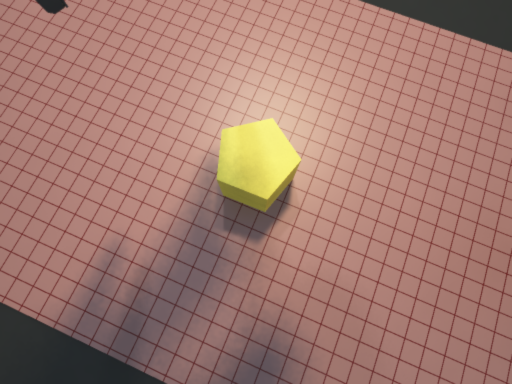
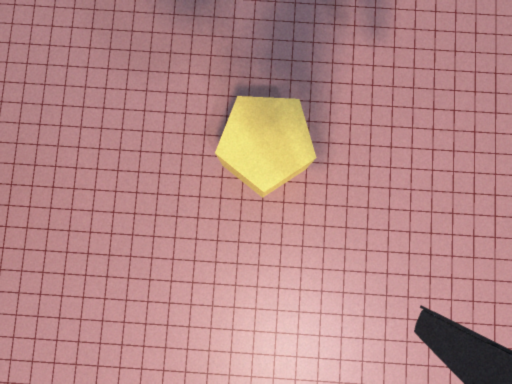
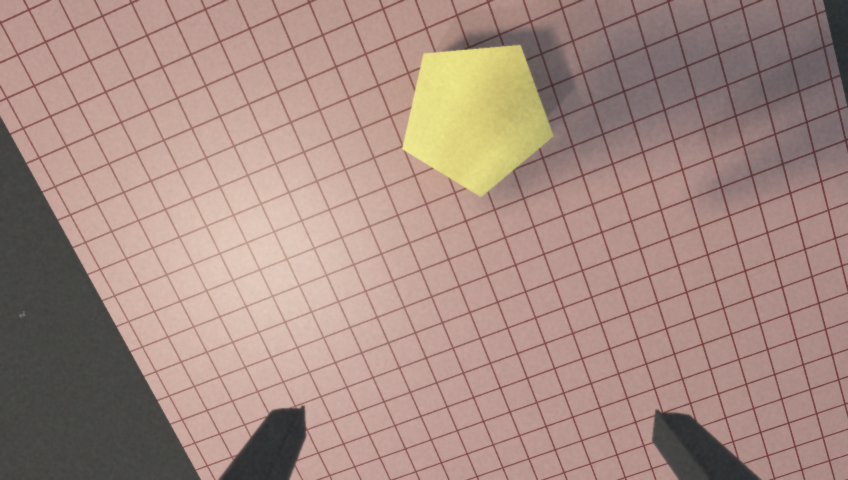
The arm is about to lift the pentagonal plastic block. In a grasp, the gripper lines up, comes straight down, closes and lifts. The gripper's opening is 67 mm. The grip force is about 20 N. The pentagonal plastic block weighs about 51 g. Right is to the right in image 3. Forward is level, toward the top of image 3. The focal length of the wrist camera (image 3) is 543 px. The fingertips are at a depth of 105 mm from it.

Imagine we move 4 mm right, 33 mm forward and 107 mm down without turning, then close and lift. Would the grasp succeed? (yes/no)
no

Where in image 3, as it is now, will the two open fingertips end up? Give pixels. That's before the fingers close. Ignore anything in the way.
[375, 186] and [555, 187]

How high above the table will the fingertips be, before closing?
11 mm

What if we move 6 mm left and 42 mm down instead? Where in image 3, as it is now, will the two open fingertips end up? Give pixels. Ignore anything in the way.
[318, 336] and [567, 339]

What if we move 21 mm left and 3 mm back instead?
[200, 434] and [544, 439]
